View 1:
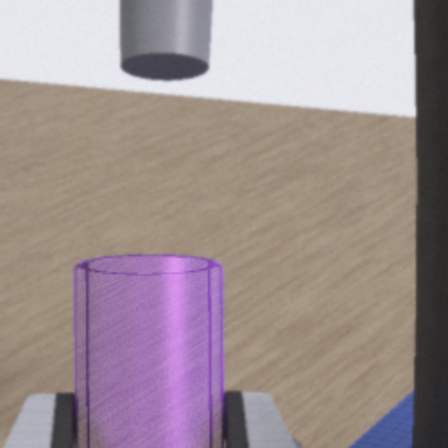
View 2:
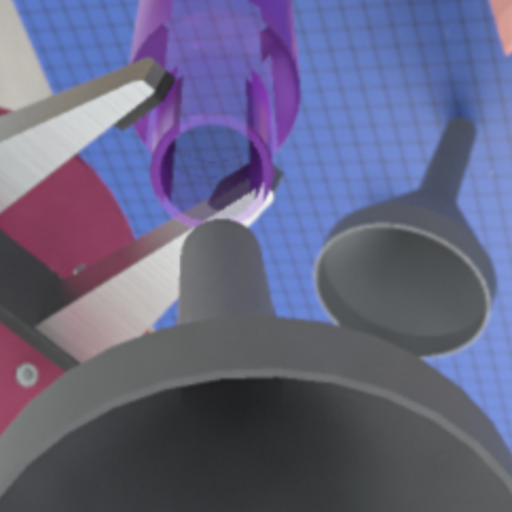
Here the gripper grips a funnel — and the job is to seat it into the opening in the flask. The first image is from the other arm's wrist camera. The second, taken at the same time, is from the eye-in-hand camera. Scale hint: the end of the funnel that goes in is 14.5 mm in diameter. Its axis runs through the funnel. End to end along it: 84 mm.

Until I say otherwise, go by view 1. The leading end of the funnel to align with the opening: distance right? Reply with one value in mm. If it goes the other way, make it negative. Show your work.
Leading end at [164, 67], opening at [148, 265]
Gap along the axis ≈ 25.6 mm
Pushed straight in, it lands at [166, 264]
Its miss has a component of 18.2 px right
Scale that way ≈ 7.75 px/mm
Offset = 18.2 / 7.75 = 2.3 mm
Answer: -2.3

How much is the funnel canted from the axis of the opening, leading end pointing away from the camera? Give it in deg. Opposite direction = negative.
-2

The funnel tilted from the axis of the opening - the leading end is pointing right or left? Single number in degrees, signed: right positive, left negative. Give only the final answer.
-2
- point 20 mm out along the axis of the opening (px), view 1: [146, 111]
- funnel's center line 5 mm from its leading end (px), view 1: [165, 29]
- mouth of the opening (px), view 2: [211, 173]
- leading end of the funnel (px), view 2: [221, 256]
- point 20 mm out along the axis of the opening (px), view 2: [210, 228]
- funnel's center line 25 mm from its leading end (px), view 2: [228, 340]
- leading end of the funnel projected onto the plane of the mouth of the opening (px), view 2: [221, 184]
